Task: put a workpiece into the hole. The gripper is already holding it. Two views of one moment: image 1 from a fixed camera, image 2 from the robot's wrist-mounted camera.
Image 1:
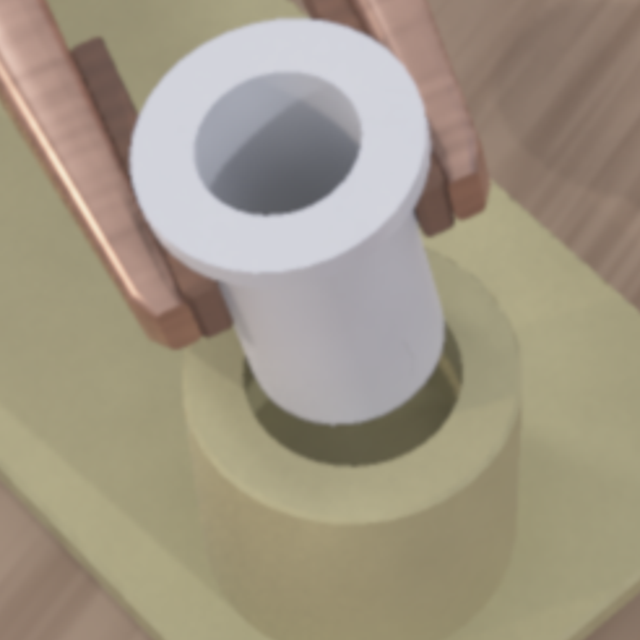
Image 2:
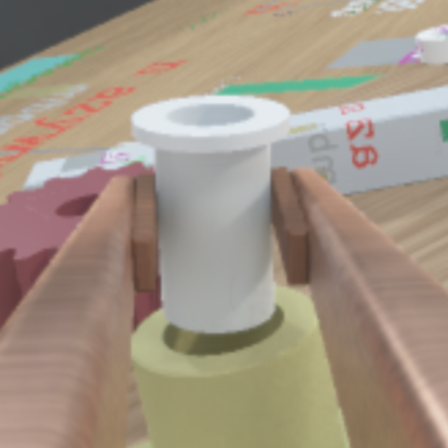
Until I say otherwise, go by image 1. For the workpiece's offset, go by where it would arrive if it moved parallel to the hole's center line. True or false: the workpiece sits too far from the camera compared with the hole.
True
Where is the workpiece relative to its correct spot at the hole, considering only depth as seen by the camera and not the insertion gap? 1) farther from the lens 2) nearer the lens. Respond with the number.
1
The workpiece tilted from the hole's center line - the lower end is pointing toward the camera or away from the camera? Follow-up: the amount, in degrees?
Away, 3°
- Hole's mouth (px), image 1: [353, 371]
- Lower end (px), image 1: [346, 335]
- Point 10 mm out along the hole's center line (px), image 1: [349, 296]
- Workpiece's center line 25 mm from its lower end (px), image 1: [280, 149]
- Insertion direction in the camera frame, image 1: [-0.04, 0.53, 0.85]
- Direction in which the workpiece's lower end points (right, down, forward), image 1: [0.10, 0.47, 0.88]
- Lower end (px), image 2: [218, 308]
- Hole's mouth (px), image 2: [223, 325]
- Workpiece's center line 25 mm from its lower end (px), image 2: [210, 121]
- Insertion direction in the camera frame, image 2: [0.21, 0.96, 0.20]
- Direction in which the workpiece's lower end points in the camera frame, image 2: [0.05, 0.98, 0.21]
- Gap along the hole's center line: 3.0 mm
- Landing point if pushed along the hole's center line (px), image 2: [222, 329]
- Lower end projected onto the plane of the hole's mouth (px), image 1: [347, 358]
